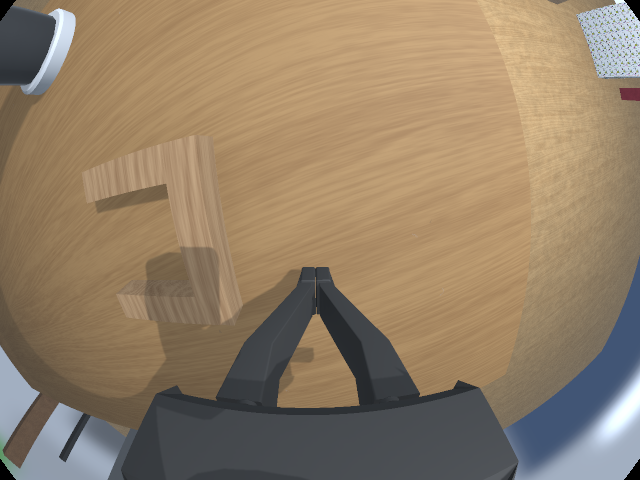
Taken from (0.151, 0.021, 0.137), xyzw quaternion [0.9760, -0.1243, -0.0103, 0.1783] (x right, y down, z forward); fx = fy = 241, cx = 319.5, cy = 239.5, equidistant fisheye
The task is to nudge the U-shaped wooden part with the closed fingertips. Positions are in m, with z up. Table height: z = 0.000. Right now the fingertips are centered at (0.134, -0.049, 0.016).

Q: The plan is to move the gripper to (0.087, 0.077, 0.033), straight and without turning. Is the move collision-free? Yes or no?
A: Yes

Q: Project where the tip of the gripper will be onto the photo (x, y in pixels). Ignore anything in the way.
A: (157, 92)

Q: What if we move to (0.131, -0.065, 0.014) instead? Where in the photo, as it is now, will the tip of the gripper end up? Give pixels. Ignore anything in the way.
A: (318, 305)

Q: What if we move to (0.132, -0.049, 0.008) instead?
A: (312, 277)
